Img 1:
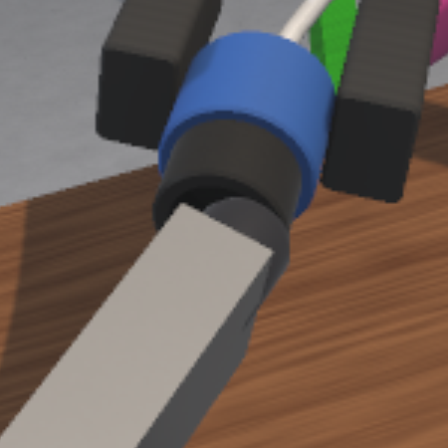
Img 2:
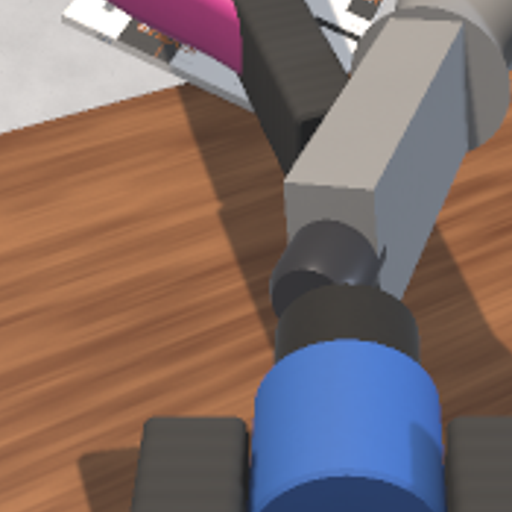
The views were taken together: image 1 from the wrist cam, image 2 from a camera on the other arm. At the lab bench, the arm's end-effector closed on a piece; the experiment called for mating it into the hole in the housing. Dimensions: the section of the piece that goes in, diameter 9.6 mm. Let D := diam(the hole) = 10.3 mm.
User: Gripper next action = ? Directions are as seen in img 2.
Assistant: Swing the piece's tail end 16° left and 8° closer to the camera, pivoting on its tip. Move the piece 3.6 mm right and 2.2 mm farther from the camera. Then guide it straight in.
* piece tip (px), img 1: [253, 228]
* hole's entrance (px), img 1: [218, 226]
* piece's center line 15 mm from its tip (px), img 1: [178, 331]
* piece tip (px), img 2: [310, 305]
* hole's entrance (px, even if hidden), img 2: [347, 335]
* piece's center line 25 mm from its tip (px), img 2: [376, 180]
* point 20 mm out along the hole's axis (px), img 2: [347, 202]
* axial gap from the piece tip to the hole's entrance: 1.7 mm
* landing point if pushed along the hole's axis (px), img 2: [309, 317]
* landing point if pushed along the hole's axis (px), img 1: [256, 217]
